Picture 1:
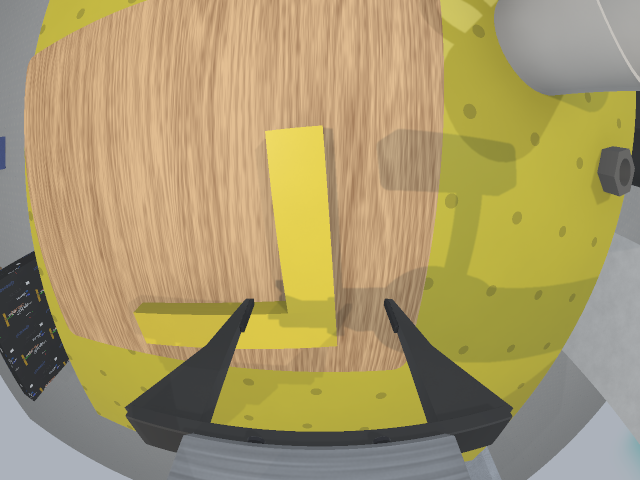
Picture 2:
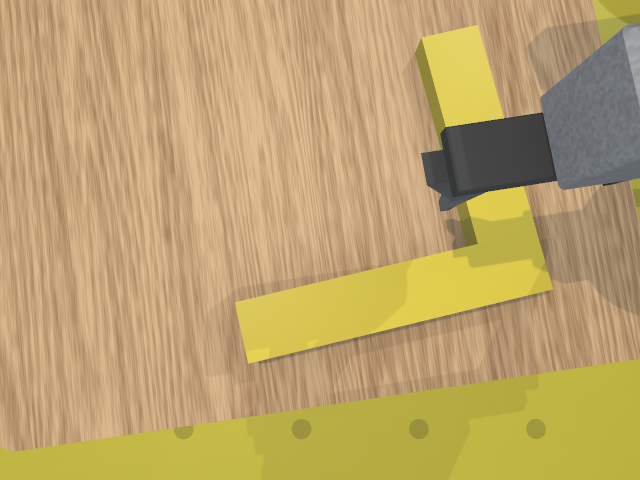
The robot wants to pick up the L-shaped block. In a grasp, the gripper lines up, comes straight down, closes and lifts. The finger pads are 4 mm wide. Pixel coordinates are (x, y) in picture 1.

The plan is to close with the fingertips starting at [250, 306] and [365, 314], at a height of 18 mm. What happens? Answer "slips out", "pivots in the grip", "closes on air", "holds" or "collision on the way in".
closes on air
